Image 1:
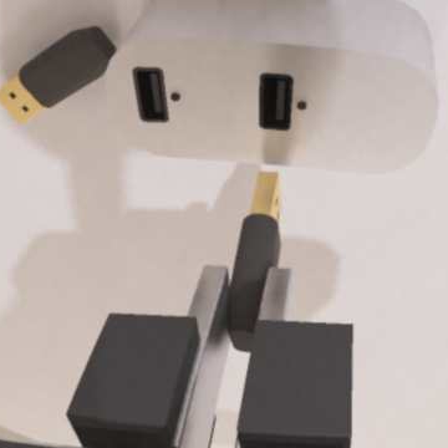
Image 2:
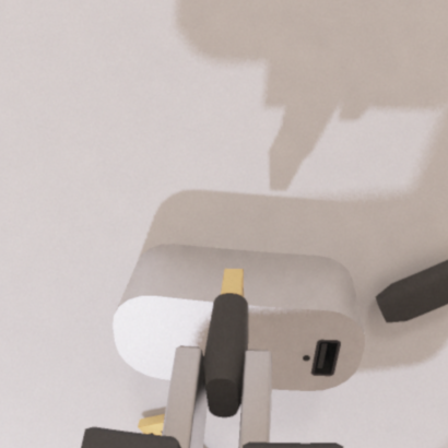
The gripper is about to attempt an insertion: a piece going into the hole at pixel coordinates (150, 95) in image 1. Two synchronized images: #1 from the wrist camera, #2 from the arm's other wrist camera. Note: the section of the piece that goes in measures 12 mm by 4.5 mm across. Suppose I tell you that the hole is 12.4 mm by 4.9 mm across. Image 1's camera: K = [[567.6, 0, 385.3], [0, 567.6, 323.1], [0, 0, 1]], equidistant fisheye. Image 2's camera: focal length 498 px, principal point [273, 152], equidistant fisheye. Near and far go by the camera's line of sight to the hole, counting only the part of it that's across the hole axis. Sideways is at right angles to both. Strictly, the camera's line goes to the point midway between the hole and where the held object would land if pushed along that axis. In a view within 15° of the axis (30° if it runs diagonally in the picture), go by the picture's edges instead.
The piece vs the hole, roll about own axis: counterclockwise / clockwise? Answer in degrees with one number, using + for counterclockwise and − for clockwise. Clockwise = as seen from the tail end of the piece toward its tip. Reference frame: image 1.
4
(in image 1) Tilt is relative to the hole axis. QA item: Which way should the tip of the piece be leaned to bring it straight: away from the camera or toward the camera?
The tip should be leaned 5° away from the camera.
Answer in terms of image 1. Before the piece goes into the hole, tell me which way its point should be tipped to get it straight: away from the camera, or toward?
Away
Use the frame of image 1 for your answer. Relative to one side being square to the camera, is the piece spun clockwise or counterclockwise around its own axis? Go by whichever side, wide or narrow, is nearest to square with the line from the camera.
counterclockwise
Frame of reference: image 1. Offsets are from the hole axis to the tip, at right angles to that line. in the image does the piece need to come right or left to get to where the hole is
left
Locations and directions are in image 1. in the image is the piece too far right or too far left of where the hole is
too far right
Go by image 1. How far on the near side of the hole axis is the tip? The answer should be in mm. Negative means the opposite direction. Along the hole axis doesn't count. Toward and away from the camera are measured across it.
-15
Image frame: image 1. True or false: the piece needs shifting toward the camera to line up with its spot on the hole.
True
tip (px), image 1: [270, 188]
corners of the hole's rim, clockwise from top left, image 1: [135, 70], [159, 70], [165, 119], [143, 118]
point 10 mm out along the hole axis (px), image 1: [135, 126]
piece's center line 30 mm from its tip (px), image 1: [249, 307]
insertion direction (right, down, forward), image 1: [0.01, -0.85, 0.52]
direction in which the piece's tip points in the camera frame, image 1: [0.03, -0.89, 0.45]
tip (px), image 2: [234, 289]
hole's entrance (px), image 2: [325, 358]
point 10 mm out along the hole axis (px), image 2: [328, 385]
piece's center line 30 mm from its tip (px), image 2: [225, 372]
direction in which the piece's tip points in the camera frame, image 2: [-0.01, -0.28, 0.96]
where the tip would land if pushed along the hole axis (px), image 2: [235, 285]
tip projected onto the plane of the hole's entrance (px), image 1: [271, 183]
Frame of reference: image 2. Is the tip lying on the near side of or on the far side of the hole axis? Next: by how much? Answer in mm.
near side, 25 mm
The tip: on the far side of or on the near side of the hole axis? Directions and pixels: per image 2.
near side
